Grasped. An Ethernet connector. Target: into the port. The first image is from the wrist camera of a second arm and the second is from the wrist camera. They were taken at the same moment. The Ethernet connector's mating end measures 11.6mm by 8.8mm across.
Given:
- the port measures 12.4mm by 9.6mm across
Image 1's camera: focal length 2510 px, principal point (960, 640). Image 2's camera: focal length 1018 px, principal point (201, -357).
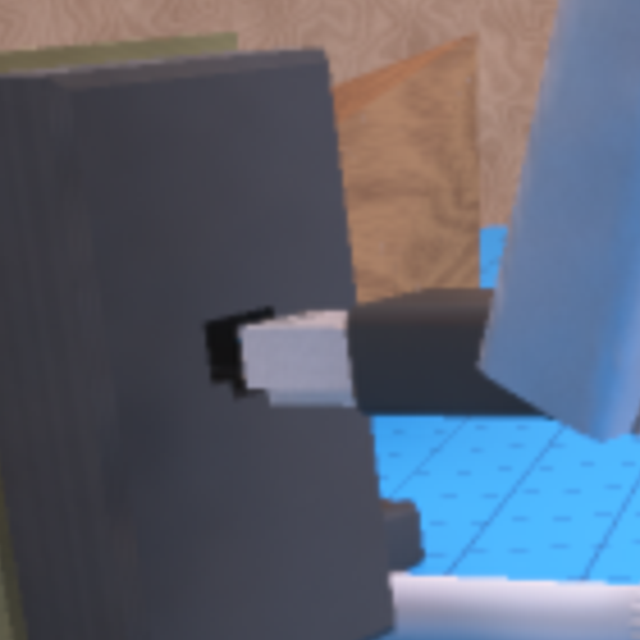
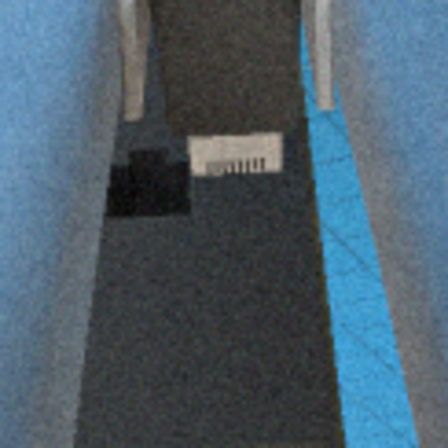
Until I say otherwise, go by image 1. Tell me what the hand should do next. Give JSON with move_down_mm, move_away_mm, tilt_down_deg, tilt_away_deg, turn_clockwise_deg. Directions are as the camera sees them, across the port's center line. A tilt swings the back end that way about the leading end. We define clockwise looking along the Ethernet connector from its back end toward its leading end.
{"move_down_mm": -0.4, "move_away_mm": 13.2, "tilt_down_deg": 0, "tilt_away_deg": -1, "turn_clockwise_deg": -1}
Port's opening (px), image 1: (242, 345)
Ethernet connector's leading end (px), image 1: (276, 349)
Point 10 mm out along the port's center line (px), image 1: (313, 346)
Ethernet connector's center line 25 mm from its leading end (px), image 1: (471, 351)
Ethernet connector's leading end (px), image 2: (235, 148)
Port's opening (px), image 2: (147, 189)
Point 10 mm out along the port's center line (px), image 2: (141, 157)
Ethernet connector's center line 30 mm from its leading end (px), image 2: (227, 26)
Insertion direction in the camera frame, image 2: [0.04, 0.78, 0.62]
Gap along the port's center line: 15.2 mm
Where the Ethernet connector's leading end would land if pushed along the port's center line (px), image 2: (237, 198)
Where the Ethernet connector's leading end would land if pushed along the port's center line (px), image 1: (164, 348)
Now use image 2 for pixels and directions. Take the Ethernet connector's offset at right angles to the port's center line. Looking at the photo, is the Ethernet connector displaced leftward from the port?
No
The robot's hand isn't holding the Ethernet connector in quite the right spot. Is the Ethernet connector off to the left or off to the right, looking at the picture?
It's off to the right.
